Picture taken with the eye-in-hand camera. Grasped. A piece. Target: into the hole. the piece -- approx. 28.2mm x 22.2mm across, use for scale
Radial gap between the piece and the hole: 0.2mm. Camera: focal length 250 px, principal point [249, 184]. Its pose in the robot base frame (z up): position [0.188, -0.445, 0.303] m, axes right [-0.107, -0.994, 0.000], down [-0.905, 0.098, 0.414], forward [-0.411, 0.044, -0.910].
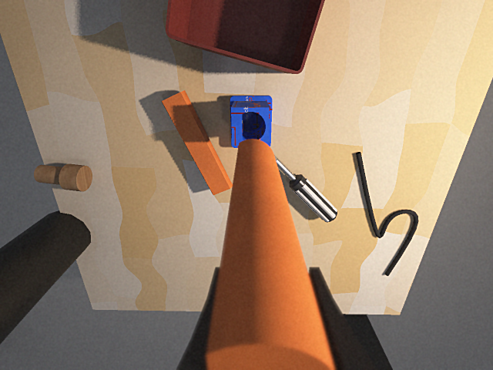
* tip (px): [252, 161]
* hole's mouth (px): [250, 127]
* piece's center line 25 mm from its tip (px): [252, 176]
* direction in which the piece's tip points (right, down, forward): [0.00, -0.41, 0.91]
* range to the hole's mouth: 24.1 cm

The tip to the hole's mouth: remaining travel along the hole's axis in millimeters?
Unclear from nearly end-on: probably 78 to 104 mm. A look from the side would settle it.
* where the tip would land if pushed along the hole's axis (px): [251, 130]
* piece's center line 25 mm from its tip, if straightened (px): [252, 176]

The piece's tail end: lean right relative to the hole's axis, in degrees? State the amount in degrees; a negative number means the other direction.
0

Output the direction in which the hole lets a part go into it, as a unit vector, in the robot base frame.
[0.00, 0.00, -1.00]

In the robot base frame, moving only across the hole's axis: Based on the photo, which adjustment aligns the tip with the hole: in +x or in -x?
+x

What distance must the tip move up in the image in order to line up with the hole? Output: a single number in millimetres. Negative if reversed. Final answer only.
+3

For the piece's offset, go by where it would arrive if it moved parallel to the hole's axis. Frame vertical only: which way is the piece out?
Toward the bottom

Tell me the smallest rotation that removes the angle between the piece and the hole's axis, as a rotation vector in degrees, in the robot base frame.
[0, 0, 0]

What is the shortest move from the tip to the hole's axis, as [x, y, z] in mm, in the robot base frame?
[2.7, 0.5, 0.0]
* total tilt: 0 deg
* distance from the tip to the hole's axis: 3 mm
